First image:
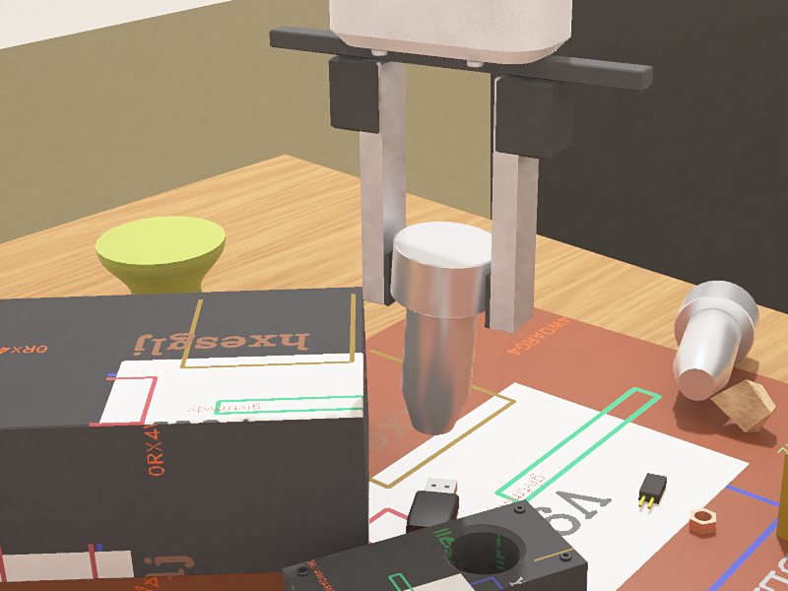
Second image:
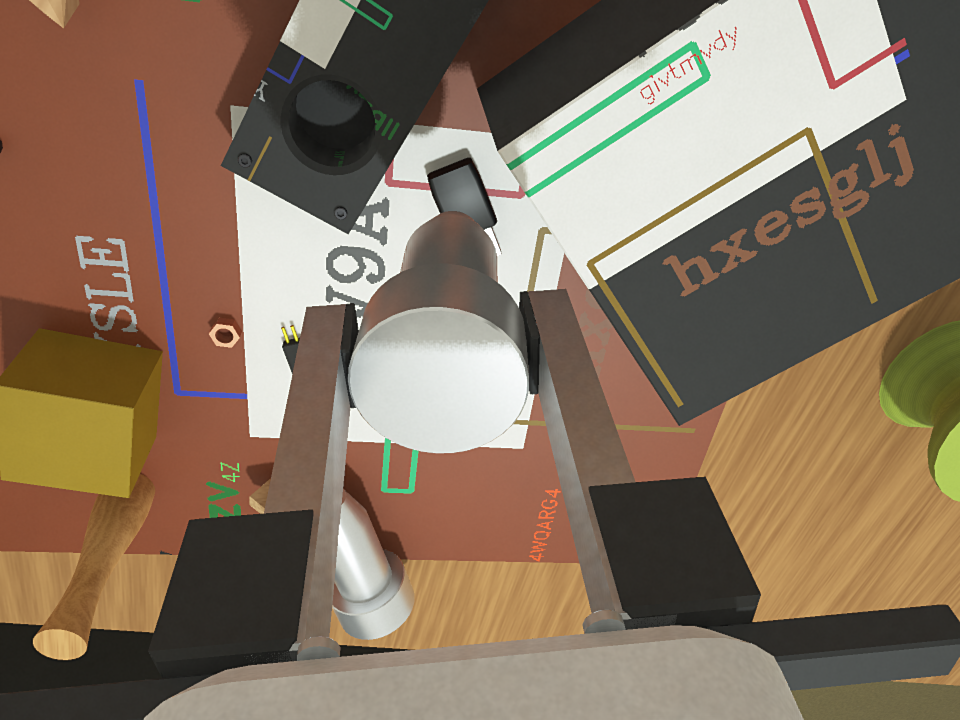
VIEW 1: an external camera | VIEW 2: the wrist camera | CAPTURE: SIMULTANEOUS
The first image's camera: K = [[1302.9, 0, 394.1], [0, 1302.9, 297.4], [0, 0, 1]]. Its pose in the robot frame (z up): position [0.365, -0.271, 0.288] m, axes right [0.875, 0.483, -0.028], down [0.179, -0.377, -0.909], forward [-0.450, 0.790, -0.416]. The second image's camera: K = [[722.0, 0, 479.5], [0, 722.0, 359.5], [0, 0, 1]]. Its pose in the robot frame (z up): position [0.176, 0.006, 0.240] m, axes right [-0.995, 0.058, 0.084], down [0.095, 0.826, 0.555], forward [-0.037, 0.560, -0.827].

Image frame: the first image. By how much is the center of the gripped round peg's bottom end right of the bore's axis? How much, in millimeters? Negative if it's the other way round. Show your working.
Tip at (432, 423), bore at (483, 548)
Gap along the axis ≈ 27.9 mm
Pushed straight in, it lands at (434, 488)
Its miss has a component of 48.7 px left
Scale that way ≈ 2.8 px/mm
Offset = 48.7 / 2.8 = 17.4 mm
Final answer: -17.4

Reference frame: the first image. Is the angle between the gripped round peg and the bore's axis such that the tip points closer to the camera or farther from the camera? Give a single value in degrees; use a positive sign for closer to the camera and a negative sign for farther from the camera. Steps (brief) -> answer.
Tip at (432, 423)
50 mm back along its center line: (443, 300)
If it were straight, that would be at (430, 298)
The difference has a component of 2.4 px closer to the camera
At about 1.21 px/mm, that's 2.4 / 1.21 = 2.0 mm
Its back end leans asin(2.0 / 50) = 2° that way, so its tip points farther from the camera
Final answer: -2

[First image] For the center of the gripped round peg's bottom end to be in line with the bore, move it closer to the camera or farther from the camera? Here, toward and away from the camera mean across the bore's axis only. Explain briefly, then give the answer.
The first image: tip at (432, 423), bore at (483, 548)
The second image: tip at (453, 236), bore at (331, 126)
Let g be the gap along the axis, d the offset away from the first image's camera, and s the offset to the right in the first image
s ≈ -17.4 mm
In the first image it looks 44.2 mm out along the axis: 0.81 g + 0.58 d + 0.01 s = 44.2
In the second image it looks 40.3 mm across the axis (right is positive): 0.79 d - 0.61 s = 40.3
Solving: g = 27.9 mm, d = 37.6 mm
Final answer: closer
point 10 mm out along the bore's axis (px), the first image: (483, 524)
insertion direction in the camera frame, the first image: [0.03, 0.91, 0.42]
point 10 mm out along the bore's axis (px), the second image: (328, 136)
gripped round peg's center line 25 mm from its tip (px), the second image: (449, 277)
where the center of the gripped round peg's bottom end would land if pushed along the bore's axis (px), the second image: (448, 199)

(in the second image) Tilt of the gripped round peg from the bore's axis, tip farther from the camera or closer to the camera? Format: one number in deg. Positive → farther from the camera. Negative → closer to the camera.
-1

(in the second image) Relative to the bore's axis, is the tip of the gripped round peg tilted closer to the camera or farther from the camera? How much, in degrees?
1° closer
